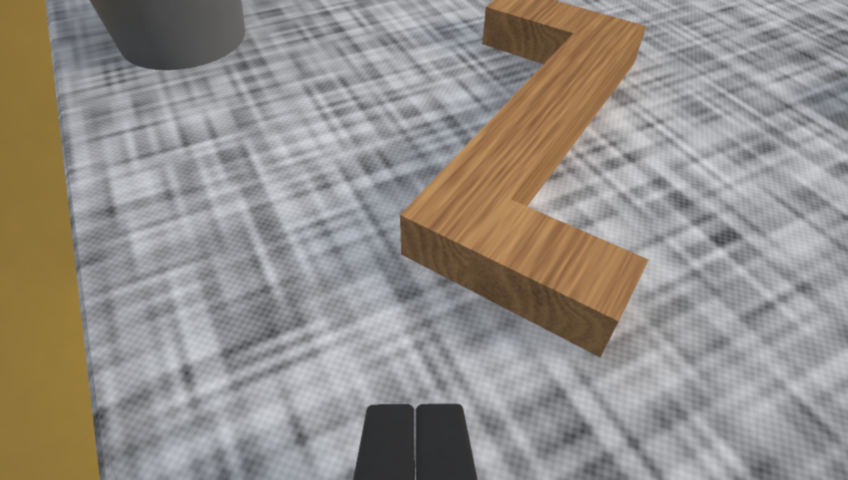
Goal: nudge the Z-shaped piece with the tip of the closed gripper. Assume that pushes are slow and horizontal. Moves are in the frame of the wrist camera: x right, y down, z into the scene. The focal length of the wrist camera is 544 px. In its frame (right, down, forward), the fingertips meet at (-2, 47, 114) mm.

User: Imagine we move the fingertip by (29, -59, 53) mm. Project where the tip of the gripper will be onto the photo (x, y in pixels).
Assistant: (512, 199)

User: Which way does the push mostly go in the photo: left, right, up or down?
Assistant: up

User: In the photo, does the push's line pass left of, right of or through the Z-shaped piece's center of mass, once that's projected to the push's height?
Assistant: Through it

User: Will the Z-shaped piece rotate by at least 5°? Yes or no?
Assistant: No

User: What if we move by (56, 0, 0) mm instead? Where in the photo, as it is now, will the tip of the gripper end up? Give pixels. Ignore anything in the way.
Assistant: (681, 463)

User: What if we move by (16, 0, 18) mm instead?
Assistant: (481, 433)

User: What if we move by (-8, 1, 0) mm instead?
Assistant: (376, 469)
